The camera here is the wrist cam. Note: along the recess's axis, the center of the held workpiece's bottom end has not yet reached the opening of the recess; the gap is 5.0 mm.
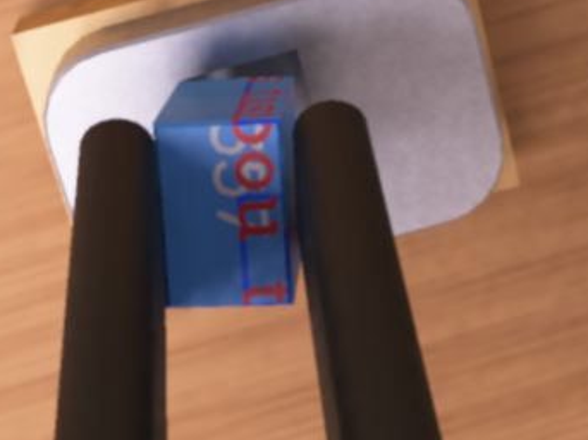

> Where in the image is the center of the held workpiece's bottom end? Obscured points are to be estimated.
(242, 160)

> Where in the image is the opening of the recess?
(261, 143)

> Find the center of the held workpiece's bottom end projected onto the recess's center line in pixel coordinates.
(263, 158)

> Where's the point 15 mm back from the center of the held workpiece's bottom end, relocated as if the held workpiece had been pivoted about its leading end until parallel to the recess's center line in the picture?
(247, 210)

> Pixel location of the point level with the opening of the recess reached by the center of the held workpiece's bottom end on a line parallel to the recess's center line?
(240, 145)

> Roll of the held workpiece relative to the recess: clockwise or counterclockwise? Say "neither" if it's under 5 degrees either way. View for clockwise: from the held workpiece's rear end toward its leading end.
clockwise

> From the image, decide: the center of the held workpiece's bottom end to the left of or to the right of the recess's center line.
left

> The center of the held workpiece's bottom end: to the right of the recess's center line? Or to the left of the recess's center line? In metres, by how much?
left, 0.0027 m

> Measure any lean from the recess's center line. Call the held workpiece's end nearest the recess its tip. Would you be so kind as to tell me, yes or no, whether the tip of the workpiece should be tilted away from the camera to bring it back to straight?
No

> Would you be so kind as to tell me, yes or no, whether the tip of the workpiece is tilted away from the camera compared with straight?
Yes

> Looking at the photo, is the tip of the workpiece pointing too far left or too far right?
It's pointing too far right.
